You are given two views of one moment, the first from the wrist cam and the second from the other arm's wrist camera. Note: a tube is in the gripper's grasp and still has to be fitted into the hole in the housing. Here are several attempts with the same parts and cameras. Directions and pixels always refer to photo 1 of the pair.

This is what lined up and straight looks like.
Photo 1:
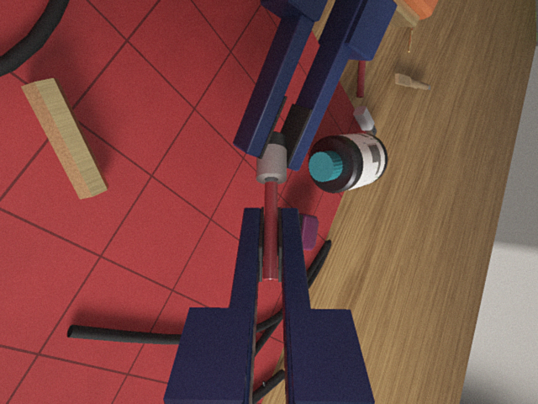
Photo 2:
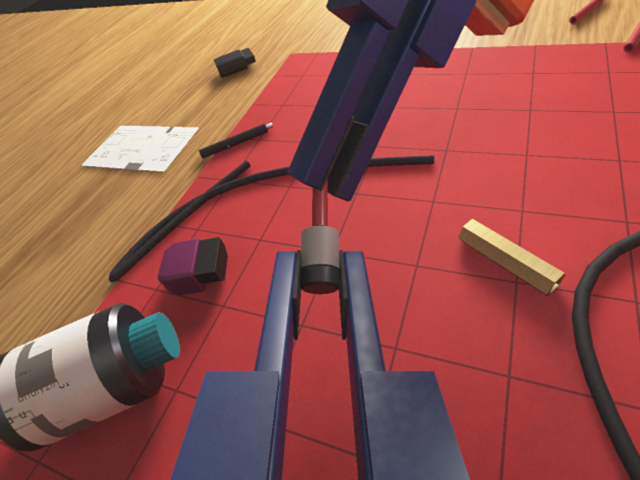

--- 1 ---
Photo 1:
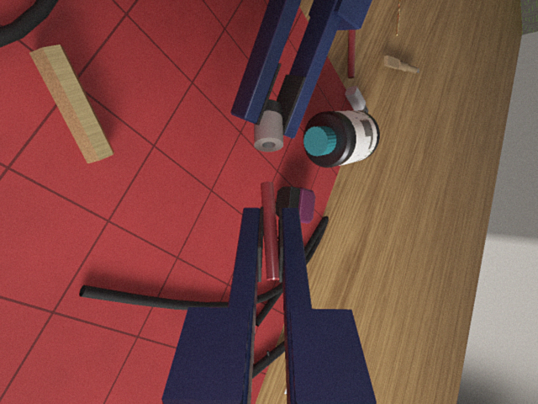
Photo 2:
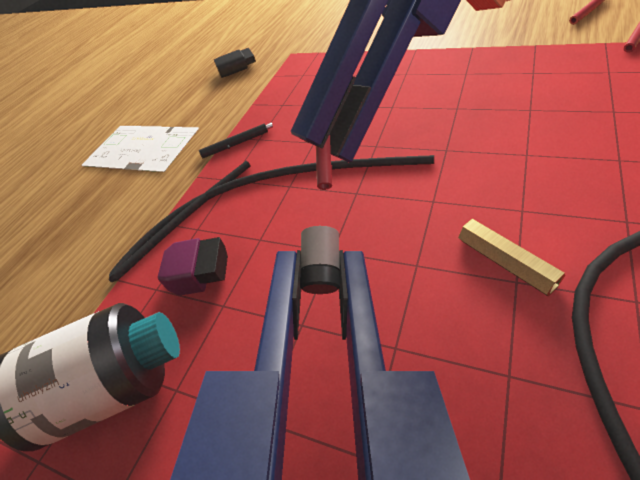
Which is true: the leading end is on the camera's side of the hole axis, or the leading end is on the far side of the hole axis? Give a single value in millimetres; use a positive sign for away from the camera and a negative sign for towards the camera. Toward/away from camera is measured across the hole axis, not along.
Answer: -1.4
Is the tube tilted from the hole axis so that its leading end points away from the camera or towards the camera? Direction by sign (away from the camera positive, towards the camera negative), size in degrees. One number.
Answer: 0
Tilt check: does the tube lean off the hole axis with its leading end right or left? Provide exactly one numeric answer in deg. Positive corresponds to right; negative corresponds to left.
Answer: -2
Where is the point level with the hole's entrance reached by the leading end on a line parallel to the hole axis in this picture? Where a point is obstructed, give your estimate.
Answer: [265, 143]

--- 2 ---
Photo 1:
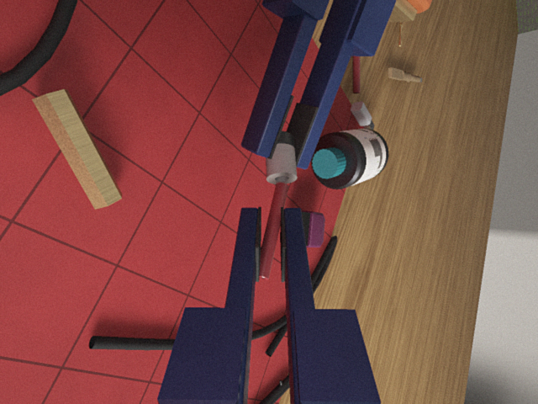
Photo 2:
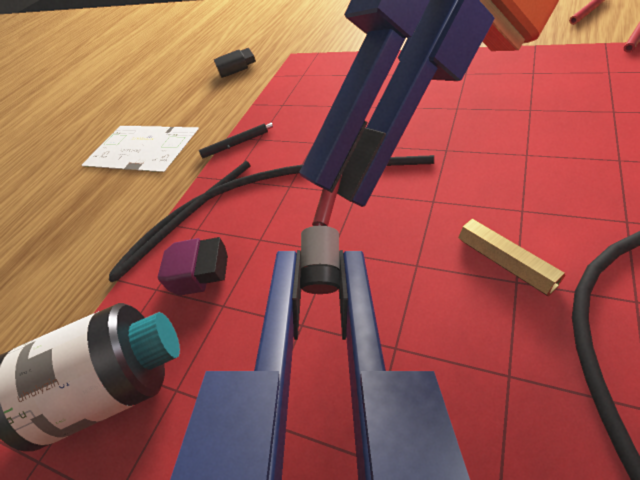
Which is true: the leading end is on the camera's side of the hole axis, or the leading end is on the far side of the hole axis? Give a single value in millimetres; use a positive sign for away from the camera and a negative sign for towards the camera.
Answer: 0.0
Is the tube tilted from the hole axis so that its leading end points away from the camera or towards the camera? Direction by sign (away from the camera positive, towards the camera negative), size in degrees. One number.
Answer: 3
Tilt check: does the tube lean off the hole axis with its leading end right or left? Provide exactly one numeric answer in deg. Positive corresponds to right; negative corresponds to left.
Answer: 15
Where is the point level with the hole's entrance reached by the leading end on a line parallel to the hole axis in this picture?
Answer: [281, 178]

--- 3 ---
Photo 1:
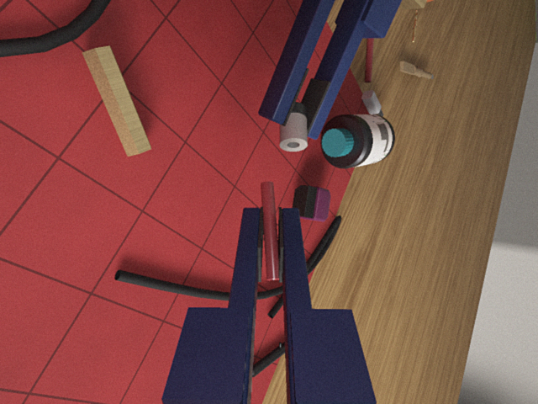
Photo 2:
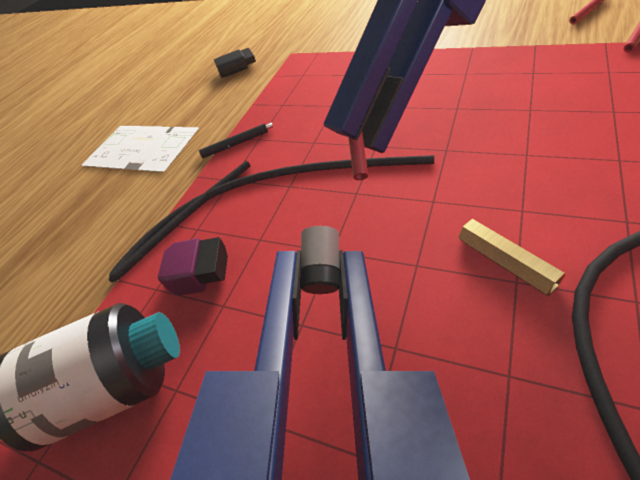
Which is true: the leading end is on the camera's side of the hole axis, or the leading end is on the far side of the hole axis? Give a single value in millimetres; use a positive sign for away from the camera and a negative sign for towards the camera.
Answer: -11.4
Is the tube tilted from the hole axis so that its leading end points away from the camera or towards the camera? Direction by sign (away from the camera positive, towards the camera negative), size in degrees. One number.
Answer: -1
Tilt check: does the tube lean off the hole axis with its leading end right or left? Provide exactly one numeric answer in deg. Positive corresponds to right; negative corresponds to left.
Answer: -5
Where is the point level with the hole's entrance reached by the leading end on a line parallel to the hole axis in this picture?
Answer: [267, 134]

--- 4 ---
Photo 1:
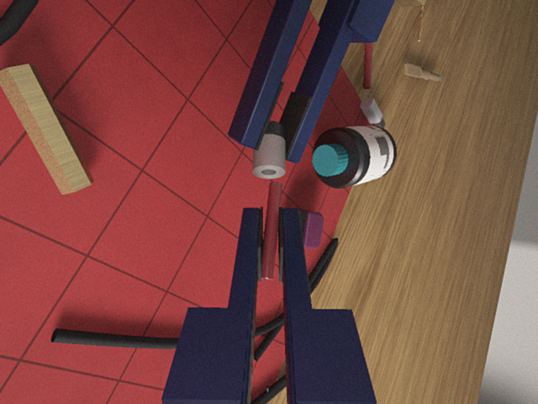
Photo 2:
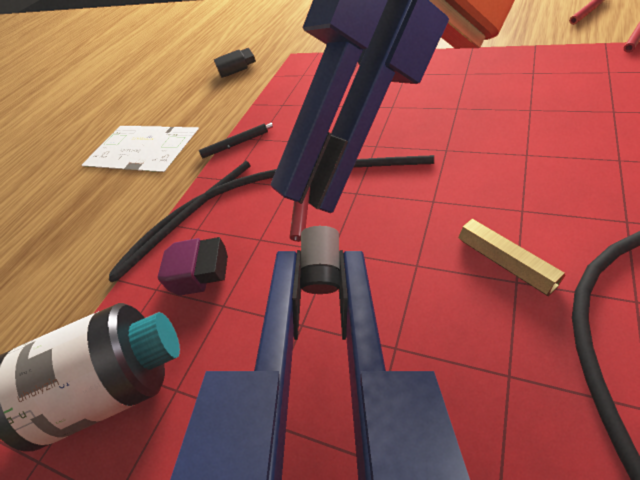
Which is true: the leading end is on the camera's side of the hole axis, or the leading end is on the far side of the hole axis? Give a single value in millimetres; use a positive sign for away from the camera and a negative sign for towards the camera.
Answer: 12.0
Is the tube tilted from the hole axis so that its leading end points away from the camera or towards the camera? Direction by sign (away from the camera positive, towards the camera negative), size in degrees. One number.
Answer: 0
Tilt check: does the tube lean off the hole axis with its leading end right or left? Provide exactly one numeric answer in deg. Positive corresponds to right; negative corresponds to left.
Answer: 5
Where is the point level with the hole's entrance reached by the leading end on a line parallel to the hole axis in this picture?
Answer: [276, 181]
